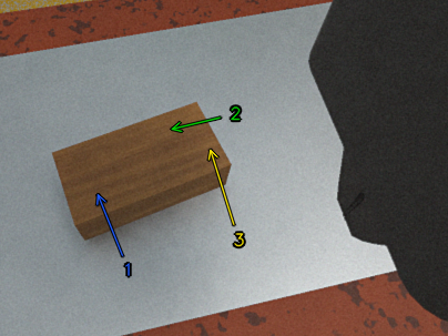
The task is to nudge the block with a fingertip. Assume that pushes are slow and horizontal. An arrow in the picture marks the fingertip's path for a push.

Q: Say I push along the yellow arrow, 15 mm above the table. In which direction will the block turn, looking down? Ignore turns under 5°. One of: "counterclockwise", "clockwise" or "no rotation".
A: counterclockwise
